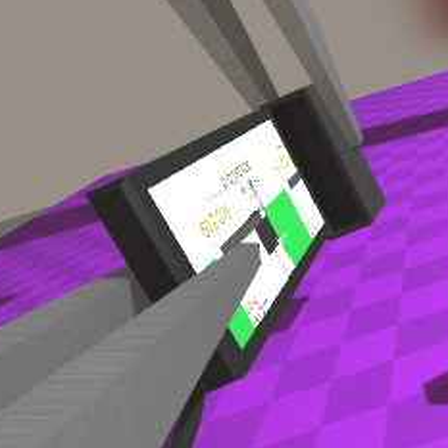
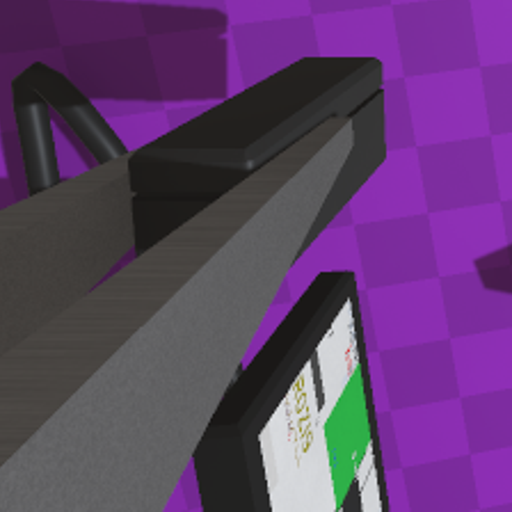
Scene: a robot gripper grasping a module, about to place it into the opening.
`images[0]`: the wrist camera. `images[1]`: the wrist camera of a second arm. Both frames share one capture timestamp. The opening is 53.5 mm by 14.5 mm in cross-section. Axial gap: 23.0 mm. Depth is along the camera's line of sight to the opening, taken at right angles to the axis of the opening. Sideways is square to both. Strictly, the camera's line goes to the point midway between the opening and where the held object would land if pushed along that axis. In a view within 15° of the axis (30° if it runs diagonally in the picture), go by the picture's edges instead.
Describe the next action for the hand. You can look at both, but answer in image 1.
Tilt the module's tail end 5 deg to the left, pivoting on its tip. Move the module 4.7 mm toward the bottom of the picture. Then push it straight in.
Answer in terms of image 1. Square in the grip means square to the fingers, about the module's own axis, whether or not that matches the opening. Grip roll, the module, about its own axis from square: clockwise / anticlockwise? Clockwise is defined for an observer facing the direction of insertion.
Anticlockwise
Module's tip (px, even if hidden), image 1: [289, 173]
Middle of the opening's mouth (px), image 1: [316, 166]
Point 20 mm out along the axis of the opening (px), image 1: [298, 183]
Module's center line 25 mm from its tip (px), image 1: [266, 195]
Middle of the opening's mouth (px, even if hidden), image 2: [287, 214]
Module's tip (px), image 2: [285, 336]
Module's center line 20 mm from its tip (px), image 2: [300, 426]
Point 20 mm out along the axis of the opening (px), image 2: [292, 307]
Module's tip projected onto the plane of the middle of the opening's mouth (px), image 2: [278, 226]
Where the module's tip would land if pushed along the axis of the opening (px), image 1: [312, 154]
